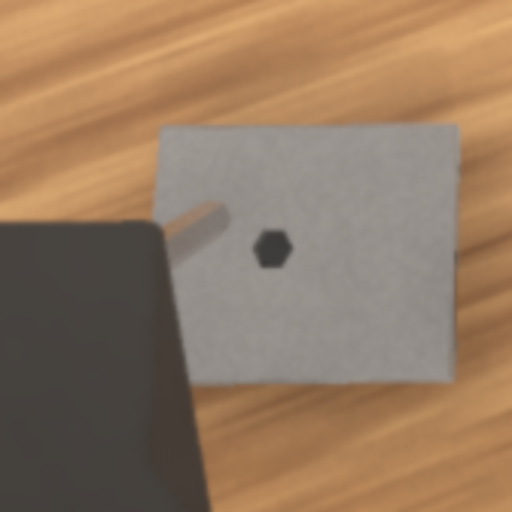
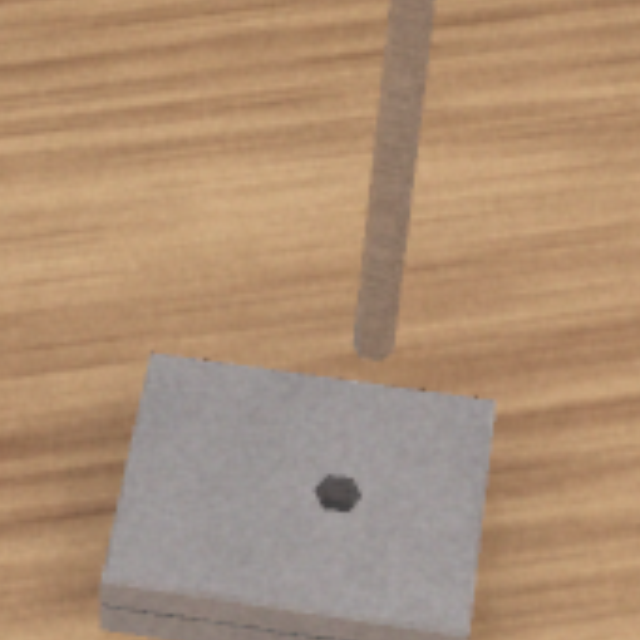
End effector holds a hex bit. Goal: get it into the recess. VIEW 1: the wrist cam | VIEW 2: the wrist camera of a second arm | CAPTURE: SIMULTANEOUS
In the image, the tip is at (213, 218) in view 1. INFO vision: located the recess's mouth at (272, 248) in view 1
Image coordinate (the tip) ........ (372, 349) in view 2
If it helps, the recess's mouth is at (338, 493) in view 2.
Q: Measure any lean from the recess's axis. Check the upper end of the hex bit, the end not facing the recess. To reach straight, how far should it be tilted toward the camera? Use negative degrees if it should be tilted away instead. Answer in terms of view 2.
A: 9°
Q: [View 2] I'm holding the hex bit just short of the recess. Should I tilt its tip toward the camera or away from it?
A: Away from the camera.
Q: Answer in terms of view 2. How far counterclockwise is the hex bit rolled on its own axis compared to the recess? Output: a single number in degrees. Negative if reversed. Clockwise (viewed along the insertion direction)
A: -8
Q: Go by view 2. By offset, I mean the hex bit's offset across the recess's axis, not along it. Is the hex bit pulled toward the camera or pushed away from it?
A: pulled
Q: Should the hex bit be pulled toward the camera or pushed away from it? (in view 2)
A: pushed
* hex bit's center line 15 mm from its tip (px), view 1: (173, 244)
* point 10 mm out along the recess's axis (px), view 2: (345, 419)
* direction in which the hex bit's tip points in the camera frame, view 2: [-0.02, 0.78, 0.62]
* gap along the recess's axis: 21.7 mm
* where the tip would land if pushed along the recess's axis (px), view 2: (355, 515)
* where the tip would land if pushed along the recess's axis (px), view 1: (256, 227)
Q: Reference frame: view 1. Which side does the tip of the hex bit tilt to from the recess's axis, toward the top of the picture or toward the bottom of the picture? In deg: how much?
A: up, 9°
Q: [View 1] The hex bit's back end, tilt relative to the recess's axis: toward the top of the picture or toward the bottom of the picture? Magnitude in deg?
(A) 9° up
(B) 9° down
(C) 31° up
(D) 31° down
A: B
